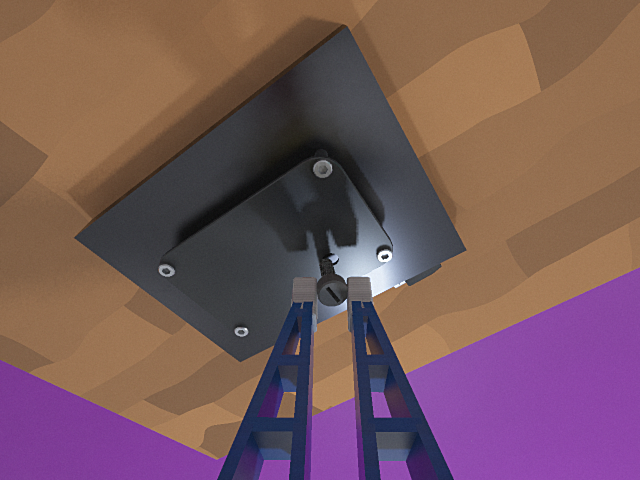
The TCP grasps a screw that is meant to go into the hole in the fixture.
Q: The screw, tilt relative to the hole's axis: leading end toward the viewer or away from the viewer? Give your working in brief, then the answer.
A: Leading end at (325, 264)
20 mm back along its center line: (332, 290)
If it were straight, that would be at (328, 297)
The difference has a component of 6.0 px toward the viewer
At about 1.97 px/mm, that's 6.0 / 1.97 = 3.0 mm
Its tail end leans asin(3.0 / 20) = 9° that way, so its leading end points away from the viewer
So: Away
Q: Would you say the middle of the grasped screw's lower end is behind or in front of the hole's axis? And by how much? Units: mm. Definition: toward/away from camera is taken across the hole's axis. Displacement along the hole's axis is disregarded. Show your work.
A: Leading end at (325, 264), hole at (330, 259)
Gap along the axis ≈ 0.6 mm
Pushed straight in, it lands at (325, 263)
Its miss has a component of 3.0 px away from the viewer
Scale that way ≈ 1.86 px/mm
Offset = 3.0 / 1.86 = 1.6 mm
So: 1.6 mm behind
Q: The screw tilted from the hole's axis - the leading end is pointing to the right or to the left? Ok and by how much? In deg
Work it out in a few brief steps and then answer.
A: Leading end at (325, 264)
20 mm back along its center line: (332, 290)
If it were straight, that would be at (328, 297)
The difference has a component of 4.1 px to the right
At about 2.67 px/mm, that's 4.1 / 2.67 = 1.5 mm
Its tail end leans asin(1.5 / 20) = 4° that way, so its leading end points to the left
So: 4° left
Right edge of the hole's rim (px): (338, 259)
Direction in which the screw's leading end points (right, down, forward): [-0.10, -0.42, 0.90]
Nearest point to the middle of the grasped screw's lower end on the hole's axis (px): (330, 260)
